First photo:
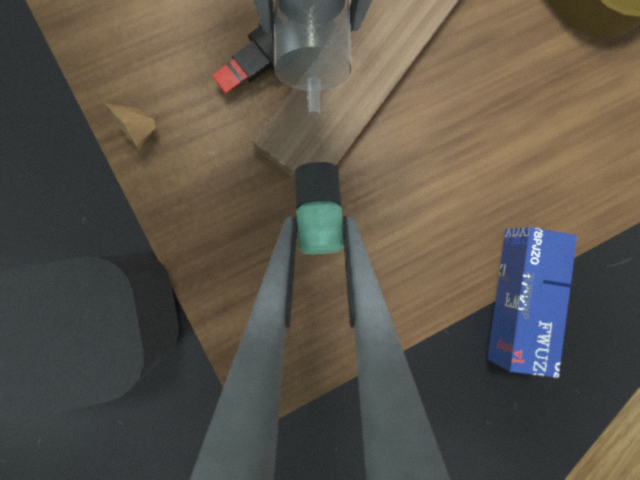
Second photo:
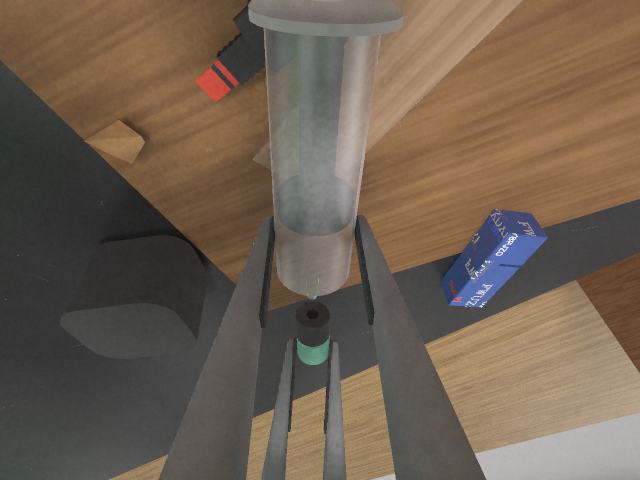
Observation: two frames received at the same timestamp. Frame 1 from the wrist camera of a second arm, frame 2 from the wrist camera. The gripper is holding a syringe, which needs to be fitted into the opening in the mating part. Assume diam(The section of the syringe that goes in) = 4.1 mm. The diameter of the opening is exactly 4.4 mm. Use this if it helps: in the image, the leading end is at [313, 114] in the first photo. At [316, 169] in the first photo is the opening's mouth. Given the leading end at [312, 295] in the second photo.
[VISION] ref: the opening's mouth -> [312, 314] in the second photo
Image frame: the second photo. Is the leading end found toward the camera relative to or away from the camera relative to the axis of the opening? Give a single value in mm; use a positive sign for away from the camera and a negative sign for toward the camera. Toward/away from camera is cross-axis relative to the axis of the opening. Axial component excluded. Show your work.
The second photo: leading end at [312, 295], opening at [312, 314]
The first photo: leading end at [313, 114], opening at [316, 169]
Let g be the gap along the axis, d the offset away from the second photo's camera, and s the offset to the right in the second photo
s ≈ 0.0 mm
In the second photo it looks 5.9 mm out along the axis: 0.63 g + 0.77 d = 5.9
In the first photo it looks 15.3 mm out along the axis: 0.94 g - 0.33 d - 0.02 s = 15.3
Solving: g = 14.7 mm, d = -4.4 mm
=> -4.4
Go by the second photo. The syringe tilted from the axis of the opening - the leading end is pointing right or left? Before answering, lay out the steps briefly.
Leading end at [312, 295]
50 mm back along its center line: [317, 158]
If it were straight, that would be at [309, 154]
The difference has a component of 8.3 px right
At about 4.2 px/mm, that's 8.3 / 4.2 = 2.0 mm
Its tail end leans asin(2.0 / 50) = 2° that way, so its leading end points left
=> left
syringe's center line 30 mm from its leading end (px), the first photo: [312, 15]
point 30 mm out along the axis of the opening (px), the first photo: [310, 72]
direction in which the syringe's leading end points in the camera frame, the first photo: [0.02, 0.99, -0.11]
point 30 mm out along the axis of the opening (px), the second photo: [311, 251]
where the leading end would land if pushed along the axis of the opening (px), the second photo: [312, 323]
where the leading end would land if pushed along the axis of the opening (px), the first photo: [317, 163]
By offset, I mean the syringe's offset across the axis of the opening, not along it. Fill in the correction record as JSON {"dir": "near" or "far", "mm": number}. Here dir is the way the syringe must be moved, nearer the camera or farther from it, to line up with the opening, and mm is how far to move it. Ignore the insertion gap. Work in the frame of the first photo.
{"dir": "far", "mm": 4.3}
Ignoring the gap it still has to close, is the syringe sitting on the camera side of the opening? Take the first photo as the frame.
Yes
